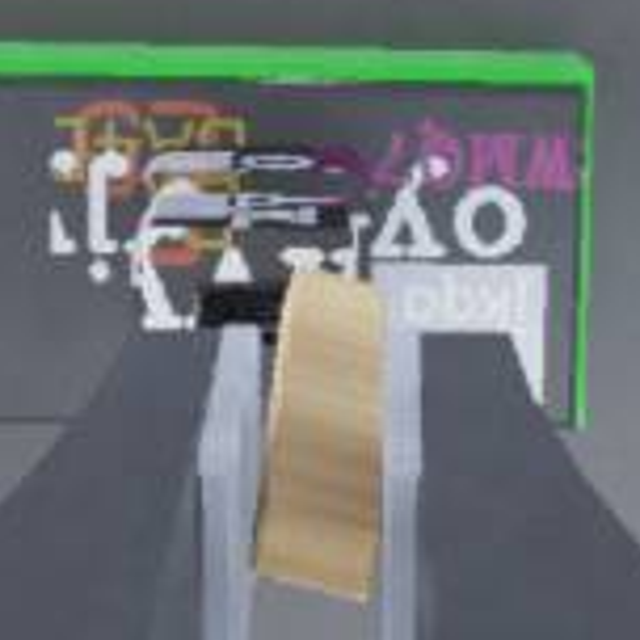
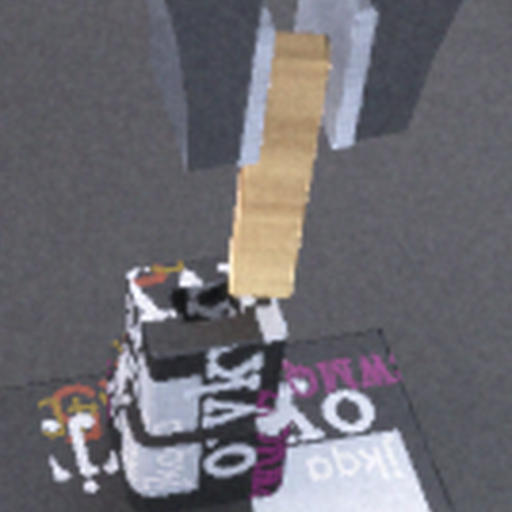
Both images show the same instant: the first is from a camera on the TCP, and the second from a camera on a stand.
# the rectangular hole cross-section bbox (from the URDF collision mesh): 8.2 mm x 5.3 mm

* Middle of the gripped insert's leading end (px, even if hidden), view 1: (334, 299)
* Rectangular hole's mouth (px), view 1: (247, 313)
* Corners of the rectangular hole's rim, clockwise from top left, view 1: (194, 278), (301, 280), (300, 347), (194, 345)
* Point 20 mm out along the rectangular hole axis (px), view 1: (240, 376)
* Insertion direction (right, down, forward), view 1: [-0.05, -0.13, 0.99]
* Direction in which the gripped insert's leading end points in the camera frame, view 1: [-0.01, -0.25, 0.97]
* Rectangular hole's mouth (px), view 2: (206, 301)
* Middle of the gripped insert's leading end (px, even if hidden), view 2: (259, 282)
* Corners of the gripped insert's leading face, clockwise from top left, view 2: (232, 269), (285, 272), (286, 296), (232, 293)
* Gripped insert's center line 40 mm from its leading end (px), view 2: (288, 80)
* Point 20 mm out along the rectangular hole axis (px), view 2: (217, 190)
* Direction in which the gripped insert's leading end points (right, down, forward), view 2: [0.07, 0.61, 0.79]
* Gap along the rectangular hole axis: 0.4 mm
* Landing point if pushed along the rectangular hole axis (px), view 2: (259, 284)
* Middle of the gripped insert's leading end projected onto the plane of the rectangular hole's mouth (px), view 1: (334, 298)

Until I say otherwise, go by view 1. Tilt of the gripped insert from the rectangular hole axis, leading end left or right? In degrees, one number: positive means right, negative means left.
2.1

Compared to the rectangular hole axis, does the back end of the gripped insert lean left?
Yes

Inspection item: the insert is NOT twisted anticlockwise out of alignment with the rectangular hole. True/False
True

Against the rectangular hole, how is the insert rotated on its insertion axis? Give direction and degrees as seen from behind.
Clockwise 14.5°

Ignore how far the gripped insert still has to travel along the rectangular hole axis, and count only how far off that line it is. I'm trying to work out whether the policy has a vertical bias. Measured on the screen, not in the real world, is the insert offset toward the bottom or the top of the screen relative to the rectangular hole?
Top

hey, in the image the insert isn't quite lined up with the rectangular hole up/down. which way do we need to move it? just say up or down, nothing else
down

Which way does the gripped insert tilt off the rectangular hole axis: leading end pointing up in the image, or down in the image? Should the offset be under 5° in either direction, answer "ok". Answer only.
Up

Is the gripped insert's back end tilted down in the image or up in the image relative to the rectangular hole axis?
Down

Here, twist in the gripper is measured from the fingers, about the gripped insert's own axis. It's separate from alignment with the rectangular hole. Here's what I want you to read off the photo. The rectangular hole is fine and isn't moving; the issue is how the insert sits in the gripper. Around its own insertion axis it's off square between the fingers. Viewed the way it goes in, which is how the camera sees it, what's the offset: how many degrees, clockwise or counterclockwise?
15.4 degrees clockwise

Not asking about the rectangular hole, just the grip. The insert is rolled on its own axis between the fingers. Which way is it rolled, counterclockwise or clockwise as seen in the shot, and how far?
Clockwise, 15.4°

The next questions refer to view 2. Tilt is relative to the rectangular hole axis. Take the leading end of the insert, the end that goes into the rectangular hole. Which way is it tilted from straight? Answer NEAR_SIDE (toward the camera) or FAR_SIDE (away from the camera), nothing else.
FAR_SIDE

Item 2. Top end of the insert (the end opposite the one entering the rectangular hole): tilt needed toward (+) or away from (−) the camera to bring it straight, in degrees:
-7.1°
